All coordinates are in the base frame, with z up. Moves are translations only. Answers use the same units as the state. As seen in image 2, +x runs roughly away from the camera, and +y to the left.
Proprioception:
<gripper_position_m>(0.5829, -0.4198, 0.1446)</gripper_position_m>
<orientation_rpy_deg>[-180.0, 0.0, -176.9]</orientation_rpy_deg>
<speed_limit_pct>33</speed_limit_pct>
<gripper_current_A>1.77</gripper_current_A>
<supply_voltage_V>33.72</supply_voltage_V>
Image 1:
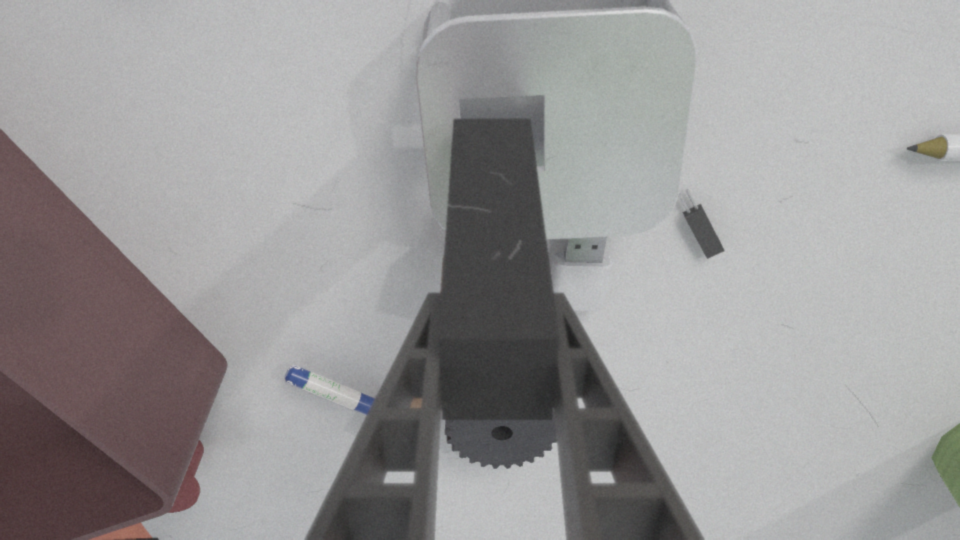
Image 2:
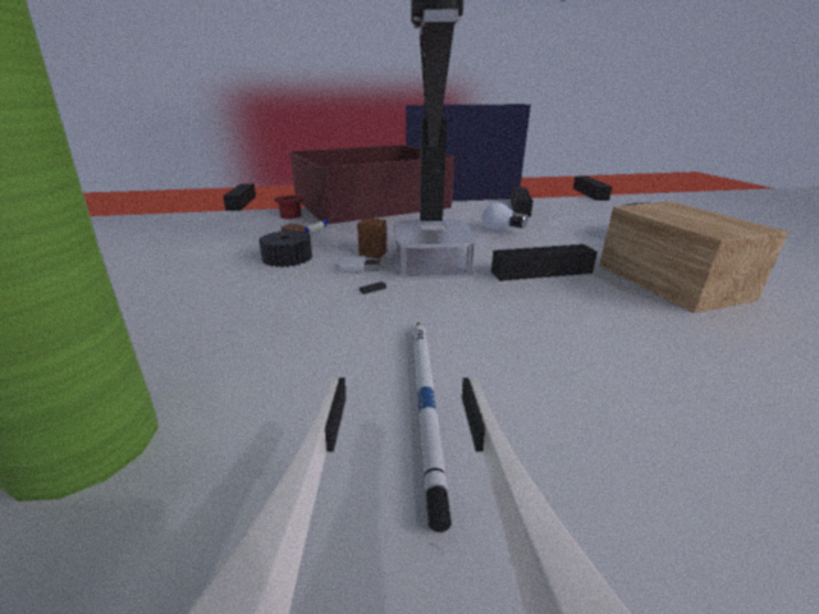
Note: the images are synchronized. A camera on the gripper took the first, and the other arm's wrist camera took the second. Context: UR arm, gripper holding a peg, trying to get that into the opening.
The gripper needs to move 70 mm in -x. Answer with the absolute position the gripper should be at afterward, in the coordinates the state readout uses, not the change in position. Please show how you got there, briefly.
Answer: Now at (0.5829, -0.4198, 0.1446)
Move by (-0.0700, 0.0000, 0.0000)
x: 0.5829 - 0.0700 = 0.5129
y: -0.4198 + 0.0000 = -0.4198
z: 0.1446 + 0.0000 = 0.1446
=> (0.5129, -0.4198, 0.1446)
